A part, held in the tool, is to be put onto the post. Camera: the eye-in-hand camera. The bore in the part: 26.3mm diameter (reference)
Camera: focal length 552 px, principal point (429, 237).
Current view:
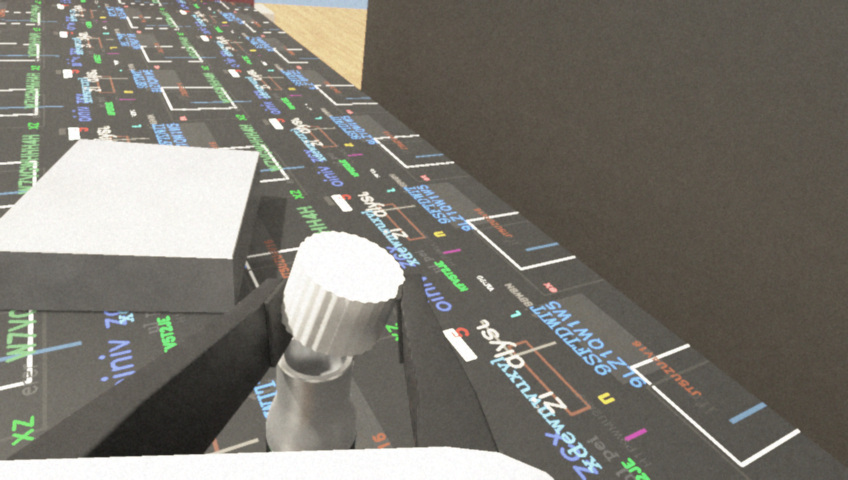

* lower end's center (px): (331, 318)
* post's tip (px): (316, 353)
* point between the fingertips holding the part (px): (346, 305)
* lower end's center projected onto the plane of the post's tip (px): (328, 358)
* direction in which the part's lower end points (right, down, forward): [-0.38, 0.79, 0.48]
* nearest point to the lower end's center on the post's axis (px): (318, 312)
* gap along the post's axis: 17.1 mm

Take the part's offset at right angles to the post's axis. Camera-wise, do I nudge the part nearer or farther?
farther

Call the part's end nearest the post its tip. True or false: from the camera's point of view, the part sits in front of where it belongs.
True
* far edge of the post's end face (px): (317, 329)

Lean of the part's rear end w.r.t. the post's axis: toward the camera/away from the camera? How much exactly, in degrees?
2 degrees toward
